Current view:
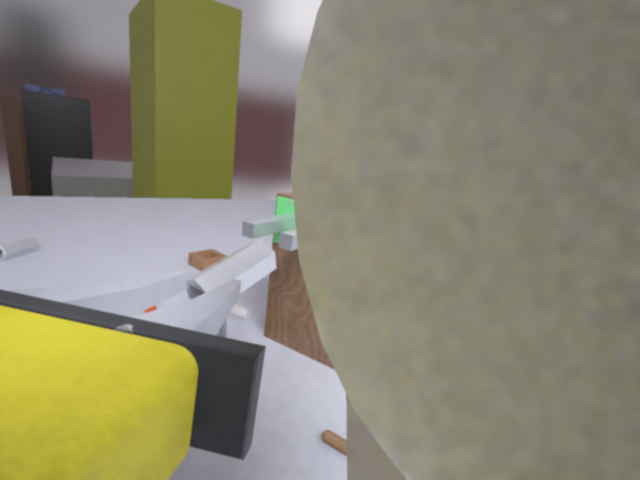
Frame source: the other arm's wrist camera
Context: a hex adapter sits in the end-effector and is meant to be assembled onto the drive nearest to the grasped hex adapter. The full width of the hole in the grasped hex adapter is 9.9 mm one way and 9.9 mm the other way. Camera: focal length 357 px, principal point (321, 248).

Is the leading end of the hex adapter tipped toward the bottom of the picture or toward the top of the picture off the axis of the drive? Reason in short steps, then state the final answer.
Leading end at (263, 254)
30 mm back along its center line: (217, 284)
If it were straight, that would be at (219, 268)
The difference has a component of 15.2 px toward the bottom of the picture
At about 2.23 px/mm, that's 15.2 / 2.23 = 6.8 mm
Its back end leans asin(6.8 / 30) = 13° that way, so its leading end points toward the top of the picture
So: up
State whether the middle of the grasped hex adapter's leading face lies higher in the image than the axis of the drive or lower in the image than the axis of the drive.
lower
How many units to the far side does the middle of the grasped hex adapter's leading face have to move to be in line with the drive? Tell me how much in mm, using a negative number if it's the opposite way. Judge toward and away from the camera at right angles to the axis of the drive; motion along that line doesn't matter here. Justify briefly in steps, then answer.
Leading end at (263, 254), drive at (285, 241)
Gap along the axis ≈ 29.5 mm
Pushed straight on, it lands at (296, 244)
Its miss has a component of 9.9 px to the near side
Scale that way ≈ 1.36 px/mm
Offset = 9.9 / 1.36 = 7.3 mm
So: 7.3
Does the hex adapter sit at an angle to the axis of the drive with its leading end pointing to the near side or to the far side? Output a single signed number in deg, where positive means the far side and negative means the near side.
-12
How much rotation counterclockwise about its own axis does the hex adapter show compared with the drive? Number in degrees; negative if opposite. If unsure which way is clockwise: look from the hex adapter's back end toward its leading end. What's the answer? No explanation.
-2
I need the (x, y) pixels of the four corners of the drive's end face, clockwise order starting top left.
(280, 232), (293, 235), (291, 251), (278, 247)
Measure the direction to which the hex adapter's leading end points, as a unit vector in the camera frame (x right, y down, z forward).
[0.59, -0.44, 0.68]
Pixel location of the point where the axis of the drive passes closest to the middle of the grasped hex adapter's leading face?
(251, 251)
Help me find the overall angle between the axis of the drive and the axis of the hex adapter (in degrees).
18
